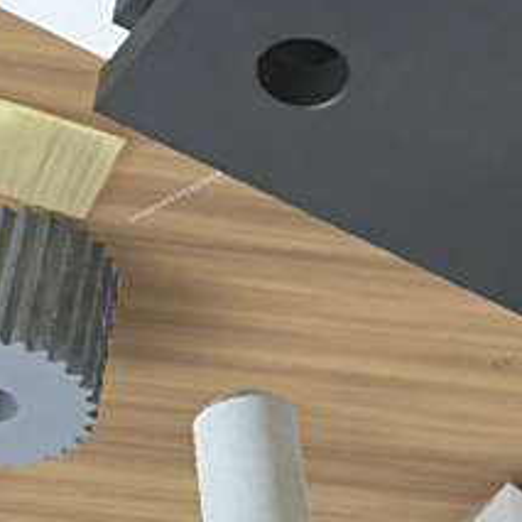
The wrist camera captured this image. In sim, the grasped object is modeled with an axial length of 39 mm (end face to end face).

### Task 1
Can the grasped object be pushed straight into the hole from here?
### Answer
Not yet. Tilt the grasped object's tail end 11 deg left and 10 deg closer to the camera, pivoting on its tip. Move the grasped object 3 mm right and 6 mm closer to the camera. Then guide it straight in.
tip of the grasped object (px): (242, 405)
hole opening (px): (302, 74)
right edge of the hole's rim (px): (348, 77)
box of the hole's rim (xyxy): [256, 39, 348, 108]
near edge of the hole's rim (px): (305, 40)
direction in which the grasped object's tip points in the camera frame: [-0.16, -0.73, 0.66]
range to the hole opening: 14.6 cm
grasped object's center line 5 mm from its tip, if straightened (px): (238, 460)
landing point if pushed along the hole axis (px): (265, 120)
